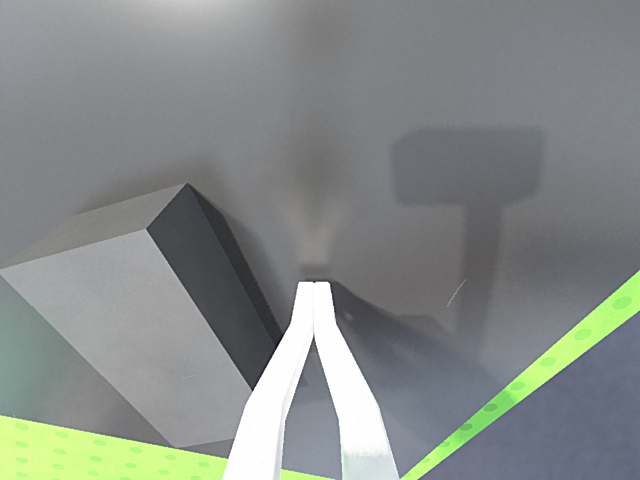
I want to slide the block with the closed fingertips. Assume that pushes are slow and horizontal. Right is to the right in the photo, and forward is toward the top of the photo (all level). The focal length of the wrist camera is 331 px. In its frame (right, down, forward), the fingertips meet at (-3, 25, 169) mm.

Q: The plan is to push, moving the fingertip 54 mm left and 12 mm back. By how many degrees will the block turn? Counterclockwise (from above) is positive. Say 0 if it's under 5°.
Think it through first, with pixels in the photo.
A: The push goes from (314, 289) to (212, 307).
In the photo, it goes mostly left.
The center of mass is at (180, 330). Projected to the push's height, it's at (189, 312).
The push's line passes through the center of mass.
Pushing left, through the center of mass, slides it with almost no turn.
Answer: 0

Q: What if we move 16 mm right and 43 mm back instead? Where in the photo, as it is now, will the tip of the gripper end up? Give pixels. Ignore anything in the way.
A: (342, 347)

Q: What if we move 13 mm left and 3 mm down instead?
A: (288, 285)
